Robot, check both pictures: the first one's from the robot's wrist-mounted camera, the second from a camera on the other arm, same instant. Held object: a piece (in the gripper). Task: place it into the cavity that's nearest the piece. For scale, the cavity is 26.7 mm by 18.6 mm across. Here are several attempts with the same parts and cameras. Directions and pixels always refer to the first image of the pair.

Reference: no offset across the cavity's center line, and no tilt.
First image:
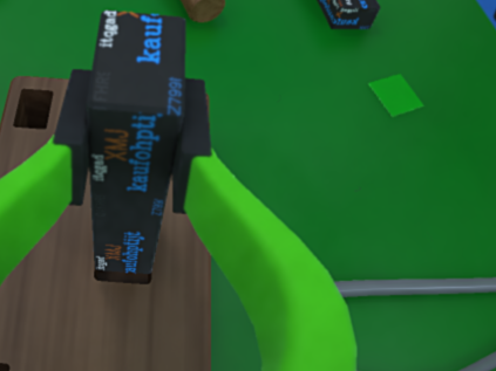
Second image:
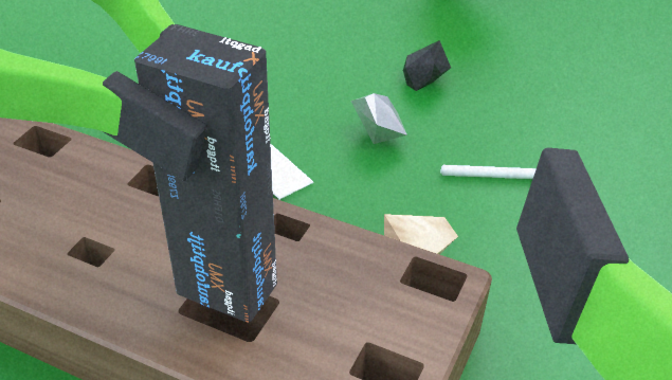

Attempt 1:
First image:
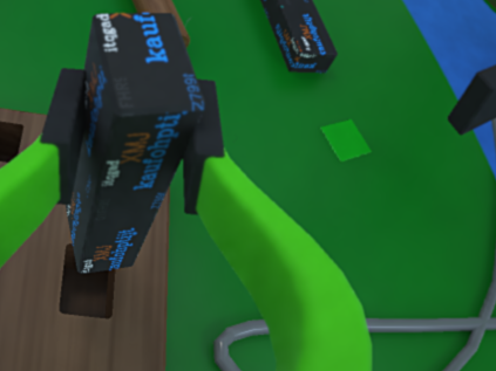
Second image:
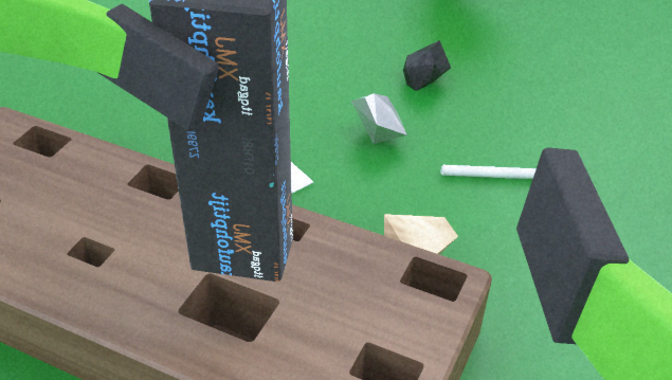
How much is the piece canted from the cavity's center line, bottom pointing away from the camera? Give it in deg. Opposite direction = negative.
0.0

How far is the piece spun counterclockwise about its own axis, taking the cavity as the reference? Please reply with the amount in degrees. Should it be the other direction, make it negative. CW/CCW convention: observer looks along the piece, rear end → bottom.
15.7

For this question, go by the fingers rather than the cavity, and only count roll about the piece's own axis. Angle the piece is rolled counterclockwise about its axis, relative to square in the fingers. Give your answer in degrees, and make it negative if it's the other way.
16.0

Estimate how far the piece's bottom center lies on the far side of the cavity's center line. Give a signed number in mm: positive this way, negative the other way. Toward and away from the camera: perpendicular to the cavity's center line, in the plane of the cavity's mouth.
7
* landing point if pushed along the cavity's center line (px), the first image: (90, 262)

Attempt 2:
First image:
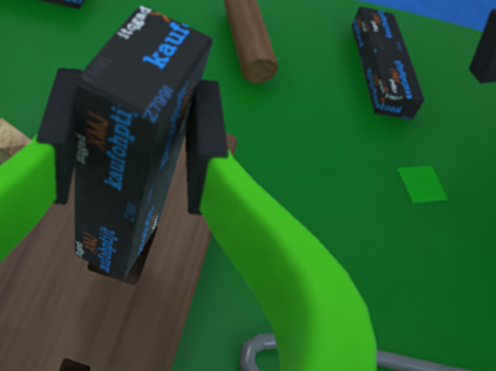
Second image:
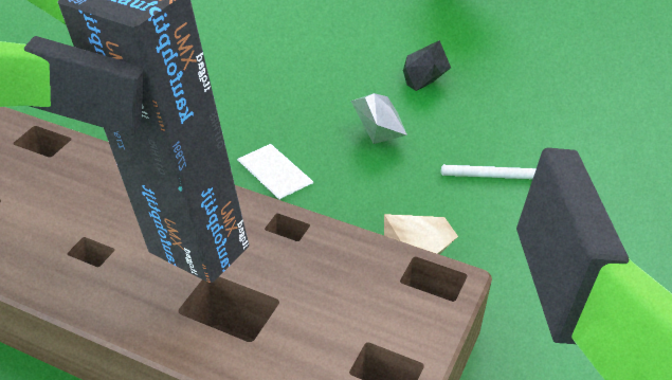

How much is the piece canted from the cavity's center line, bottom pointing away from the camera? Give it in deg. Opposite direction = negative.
6.3

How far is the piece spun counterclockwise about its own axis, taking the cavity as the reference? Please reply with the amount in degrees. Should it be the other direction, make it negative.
-9.7

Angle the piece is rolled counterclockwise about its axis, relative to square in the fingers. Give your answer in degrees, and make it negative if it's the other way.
-24.9

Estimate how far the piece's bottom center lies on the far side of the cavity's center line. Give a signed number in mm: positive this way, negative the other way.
-8
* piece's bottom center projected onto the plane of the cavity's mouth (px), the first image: (114, 266)
